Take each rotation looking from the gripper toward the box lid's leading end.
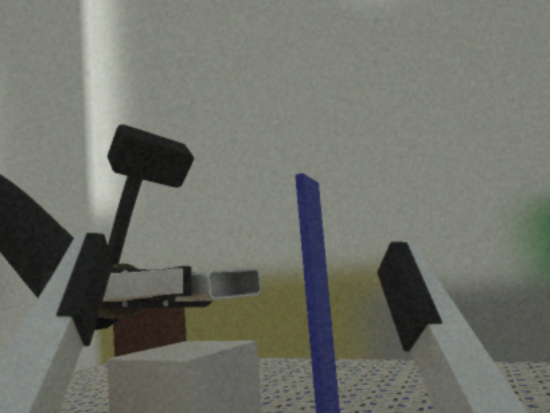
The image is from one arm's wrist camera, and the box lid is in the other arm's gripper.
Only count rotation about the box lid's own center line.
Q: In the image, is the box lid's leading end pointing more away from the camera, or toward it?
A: Toward
